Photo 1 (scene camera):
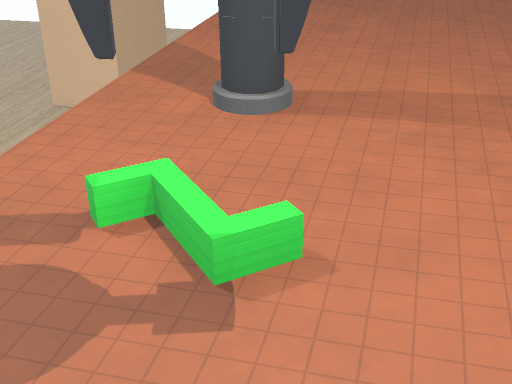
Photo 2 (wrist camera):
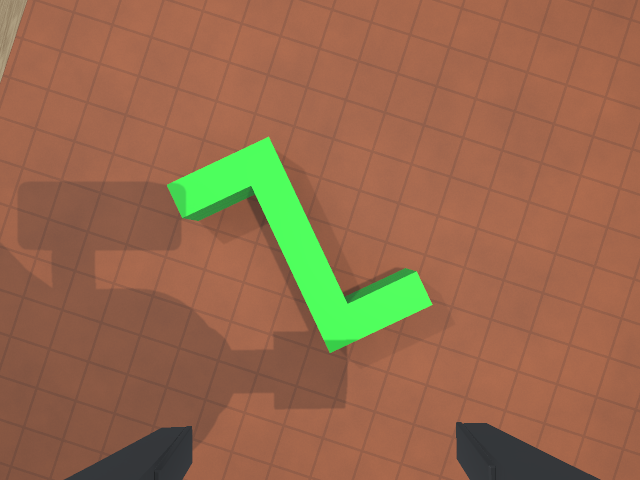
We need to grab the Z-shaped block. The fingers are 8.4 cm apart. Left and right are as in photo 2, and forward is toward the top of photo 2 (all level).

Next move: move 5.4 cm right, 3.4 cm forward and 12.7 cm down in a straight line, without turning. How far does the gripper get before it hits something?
About 12.9 cm
